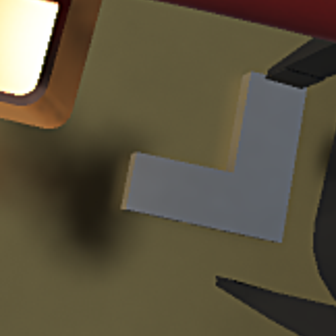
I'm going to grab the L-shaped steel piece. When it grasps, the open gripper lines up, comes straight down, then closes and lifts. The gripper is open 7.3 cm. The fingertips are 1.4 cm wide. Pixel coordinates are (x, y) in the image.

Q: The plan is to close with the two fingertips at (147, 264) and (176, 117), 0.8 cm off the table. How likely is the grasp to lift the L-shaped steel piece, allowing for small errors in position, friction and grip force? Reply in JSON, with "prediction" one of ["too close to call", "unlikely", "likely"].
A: {"prediction": "likely"}
